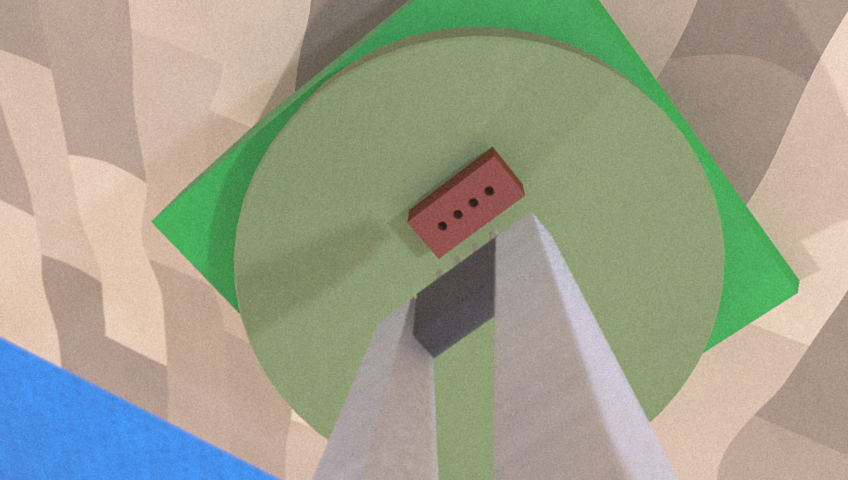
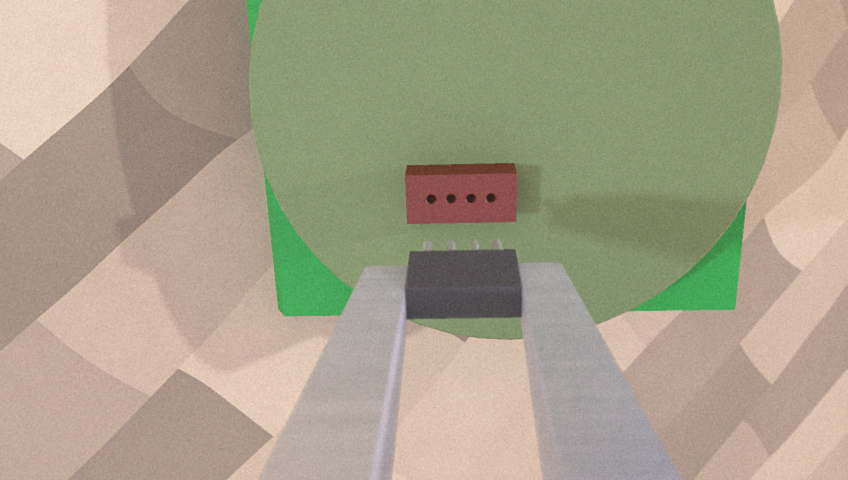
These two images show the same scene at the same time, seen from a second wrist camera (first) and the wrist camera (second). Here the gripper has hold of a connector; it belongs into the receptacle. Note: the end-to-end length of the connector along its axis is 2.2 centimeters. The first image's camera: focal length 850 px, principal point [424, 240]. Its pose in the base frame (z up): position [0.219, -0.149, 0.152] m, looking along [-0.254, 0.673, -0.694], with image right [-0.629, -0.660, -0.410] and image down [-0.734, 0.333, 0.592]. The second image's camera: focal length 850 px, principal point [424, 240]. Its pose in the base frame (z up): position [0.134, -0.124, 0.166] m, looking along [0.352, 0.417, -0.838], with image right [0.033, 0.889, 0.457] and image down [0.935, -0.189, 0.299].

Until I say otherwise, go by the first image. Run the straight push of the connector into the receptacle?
Yes. It's lined up and straight, so slide it straight in.
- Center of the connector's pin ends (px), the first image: [466, 253]
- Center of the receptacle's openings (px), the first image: [465, 209]
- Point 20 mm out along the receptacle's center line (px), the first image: [467, 250]
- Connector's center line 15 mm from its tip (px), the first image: [467, 294]
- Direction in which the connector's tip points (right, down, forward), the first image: [0.04, -0.36, 0.93]
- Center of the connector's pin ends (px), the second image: [462, 243]
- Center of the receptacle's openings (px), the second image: [461, 199]
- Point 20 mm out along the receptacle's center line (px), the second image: [461, 239]
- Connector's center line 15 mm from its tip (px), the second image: [463, 283]
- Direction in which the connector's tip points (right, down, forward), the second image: [0.03, -0.35, 0.94]
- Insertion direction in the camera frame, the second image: [0.04, -0.35, 0.93]
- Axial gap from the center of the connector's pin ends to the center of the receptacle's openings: 21.6 mm
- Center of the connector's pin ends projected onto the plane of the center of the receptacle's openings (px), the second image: [461, 199]
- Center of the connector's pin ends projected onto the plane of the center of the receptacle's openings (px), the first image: [465, 208]
